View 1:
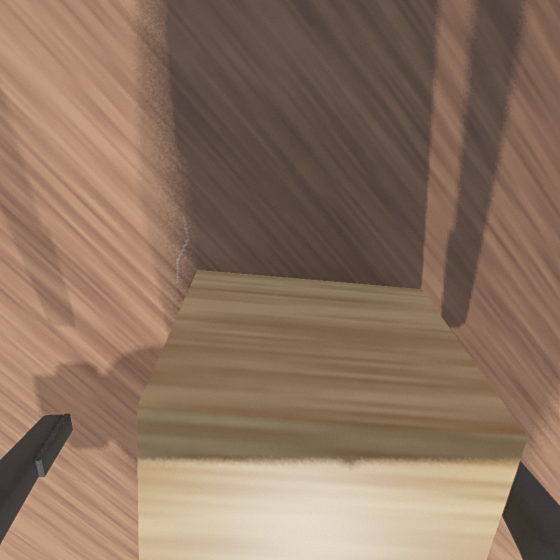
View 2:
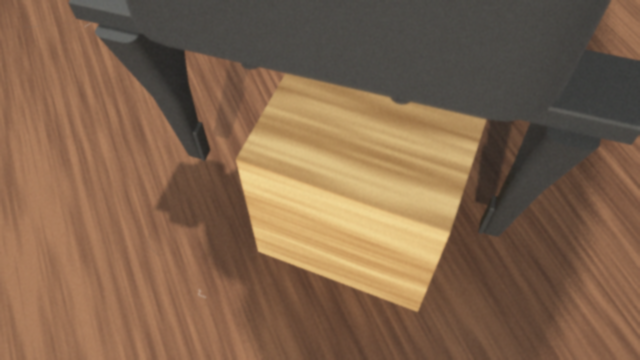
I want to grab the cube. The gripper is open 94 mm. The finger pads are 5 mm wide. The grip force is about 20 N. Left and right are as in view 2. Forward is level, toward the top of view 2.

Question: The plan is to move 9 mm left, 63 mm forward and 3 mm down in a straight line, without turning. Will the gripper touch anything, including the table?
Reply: Yes
